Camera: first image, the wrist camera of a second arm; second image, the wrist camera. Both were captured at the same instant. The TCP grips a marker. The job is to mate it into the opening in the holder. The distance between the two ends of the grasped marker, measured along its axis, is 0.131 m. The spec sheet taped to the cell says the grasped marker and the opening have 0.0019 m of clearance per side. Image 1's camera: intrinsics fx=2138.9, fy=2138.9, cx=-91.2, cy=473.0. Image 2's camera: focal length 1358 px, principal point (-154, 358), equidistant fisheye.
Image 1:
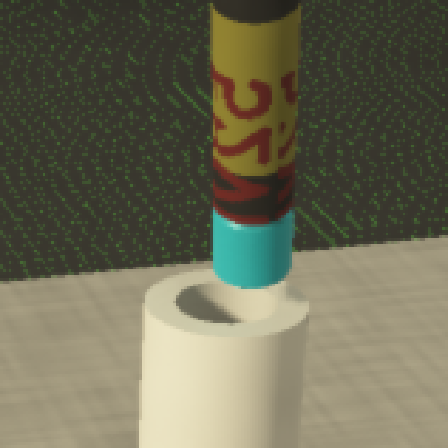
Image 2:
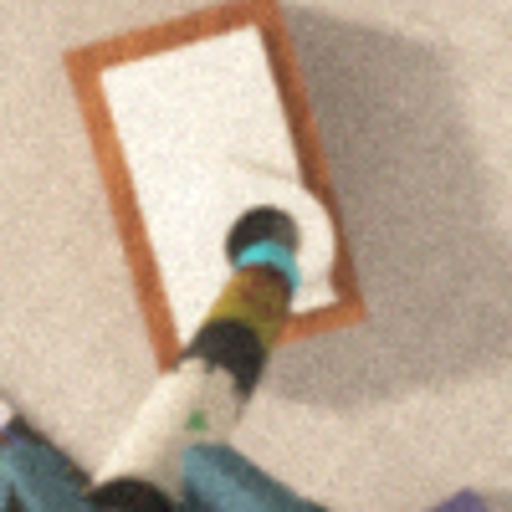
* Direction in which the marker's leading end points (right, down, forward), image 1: [0.10, 0.70, 0.70]
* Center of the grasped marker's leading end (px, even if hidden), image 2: (269, 275)
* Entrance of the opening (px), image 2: (265, 247)
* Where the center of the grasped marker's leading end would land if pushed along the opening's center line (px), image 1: (249, 309)
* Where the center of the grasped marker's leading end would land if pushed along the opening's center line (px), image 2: (264, 269)
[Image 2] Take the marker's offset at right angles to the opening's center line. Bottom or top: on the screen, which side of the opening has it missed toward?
bottom
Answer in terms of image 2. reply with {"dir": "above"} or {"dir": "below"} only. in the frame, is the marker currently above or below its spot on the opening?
{"dir": "below"}
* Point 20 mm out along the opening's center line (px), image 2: (281, 262)
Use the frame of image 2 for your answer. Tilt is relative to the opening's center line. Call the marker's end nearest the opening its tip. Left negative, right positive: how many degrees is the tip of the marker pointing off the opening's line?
15°
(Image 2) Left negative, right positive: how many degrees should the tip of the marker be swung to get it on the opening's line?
-15°
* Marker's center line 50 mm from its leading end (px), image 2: (223, 361)
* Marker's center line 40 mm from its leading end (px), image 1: (255, 46)
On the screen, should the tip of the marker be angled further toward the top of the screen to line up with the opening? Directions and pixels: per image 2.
No
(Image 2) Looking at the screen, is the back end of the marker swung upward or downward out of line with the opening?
downward
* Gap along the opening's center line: 6.8 mm
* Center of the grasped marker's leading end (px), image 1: (251, 268)
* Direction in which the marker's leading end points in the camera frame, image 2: [0.42, -0.31, 0.85]
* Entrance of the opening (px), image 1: (226, 302)
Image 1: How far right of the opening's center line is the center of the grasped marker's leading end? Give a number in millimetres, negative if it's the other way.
3.5
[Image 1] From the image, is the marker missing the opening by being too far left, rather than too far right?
No
